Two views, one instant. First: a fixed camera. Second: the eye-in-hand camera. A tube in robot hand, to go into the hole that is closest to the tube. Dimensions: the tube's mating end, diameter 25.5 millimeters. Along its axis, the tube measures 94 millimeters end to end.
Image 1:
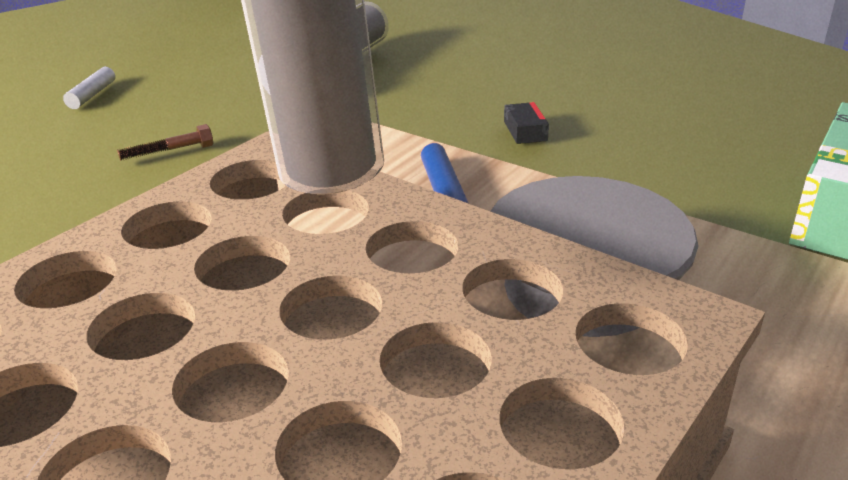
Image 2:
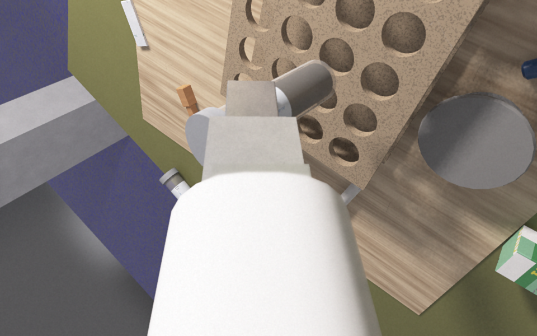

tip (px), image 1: [332, 169]
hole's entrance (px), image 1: [330, 305]
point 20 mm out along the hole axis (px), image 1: [323, 241]
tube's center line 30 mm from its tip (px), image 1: [312, 50]
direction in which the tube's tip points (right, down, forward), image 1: [0.08, 0.82, 0.56]
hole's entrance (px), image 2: [336, 57]
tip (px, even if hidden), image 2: [318, 80]
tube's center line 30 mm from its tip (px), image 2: [290, 97]
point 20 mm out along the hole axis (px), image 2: [321, 67]
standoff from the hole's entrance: 36.1 mm
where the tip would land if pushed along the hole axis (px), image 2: [346, 59]
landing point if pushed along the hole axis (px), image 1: [344, 289]
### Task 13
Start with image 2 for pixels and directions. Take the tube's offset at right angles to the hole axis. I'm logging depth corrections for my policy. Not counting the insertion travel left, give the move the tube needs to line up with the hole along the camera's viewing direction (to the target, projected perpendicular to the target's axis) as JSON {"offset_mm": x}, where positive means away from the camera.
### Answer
{"offset_mm": 5.4}
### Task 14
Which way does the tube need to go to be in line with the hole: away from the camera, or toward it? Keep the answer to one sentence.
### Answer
It needs to go away from the camera.
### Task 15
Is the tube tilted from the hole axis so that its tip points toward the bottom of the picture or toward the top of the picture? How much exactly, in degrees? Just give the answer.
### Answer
down, 4°
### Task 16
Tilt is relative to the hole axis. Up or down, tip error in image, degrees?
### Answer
Down 4°
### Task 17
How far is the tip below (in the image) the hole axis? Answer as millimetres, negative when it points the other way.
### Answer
5.3
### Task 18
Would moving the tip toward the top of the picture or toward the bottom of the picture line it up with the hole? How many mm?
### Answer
up, 5.3 mm
